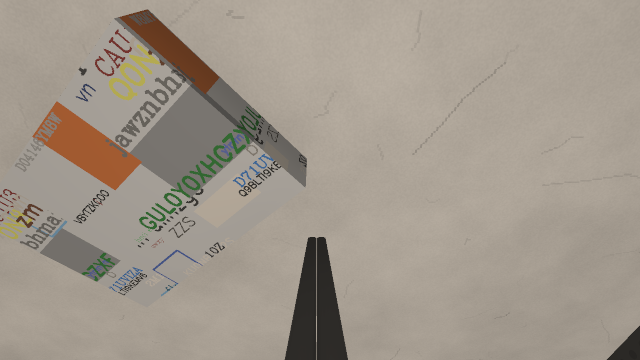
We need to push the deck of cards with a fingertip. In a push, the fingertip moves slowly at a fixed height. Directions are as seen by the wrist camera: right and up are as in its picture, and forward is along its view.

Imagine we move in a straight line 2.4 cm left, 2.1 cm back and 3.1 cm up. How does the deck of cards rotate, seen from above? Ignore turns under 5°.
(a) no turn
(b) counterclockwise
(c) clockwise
b
